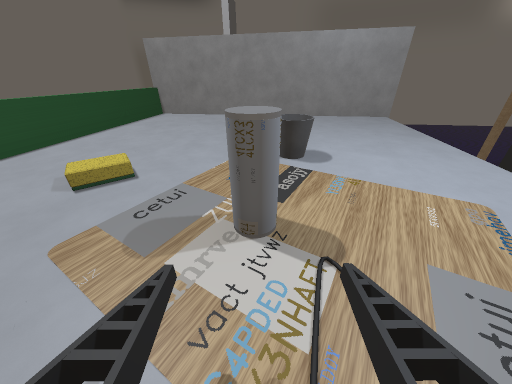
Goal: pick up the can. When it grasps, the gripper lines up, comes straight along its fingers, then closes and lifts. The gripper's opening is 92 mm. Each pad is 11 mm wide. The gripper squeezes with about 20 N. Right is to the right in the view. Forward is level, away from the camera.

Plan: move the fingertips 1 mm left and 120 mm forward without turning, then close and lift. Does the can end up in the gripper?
Yes

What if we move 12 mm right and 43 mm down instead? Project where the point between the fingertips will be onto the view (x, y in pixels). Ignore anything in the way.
[276, 315]

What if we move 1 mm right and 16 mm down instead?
[259, 288]

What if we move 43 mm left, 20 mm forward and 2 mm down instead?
[190, 247]

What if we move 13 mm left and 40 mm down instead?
[238, 312]

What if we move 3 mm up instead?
[258, 266]

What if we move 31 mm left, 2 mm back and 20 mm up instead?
[196, 246]

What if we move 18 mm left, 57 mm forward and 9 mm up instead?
[234, 201]

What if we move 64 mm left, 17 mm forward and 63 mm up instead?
[121, 152]
